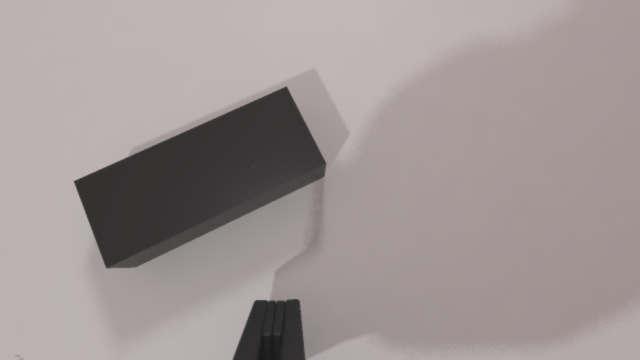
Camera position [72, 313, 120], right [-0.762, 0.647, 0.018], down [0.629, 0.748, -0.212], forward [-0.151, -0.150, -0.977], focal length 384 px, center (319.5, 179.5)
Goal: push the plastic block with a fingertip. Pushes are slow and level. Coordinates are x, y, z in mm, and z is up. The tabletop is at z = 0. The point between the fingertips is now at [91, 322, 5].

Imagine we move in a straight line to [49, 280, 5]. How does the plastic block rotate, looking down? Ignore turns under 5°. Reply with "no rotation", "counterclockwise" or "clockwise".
counterclockwise

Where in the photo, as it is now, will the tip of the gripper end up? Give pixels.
[298, 133]

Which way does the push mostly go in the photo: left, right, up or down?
up
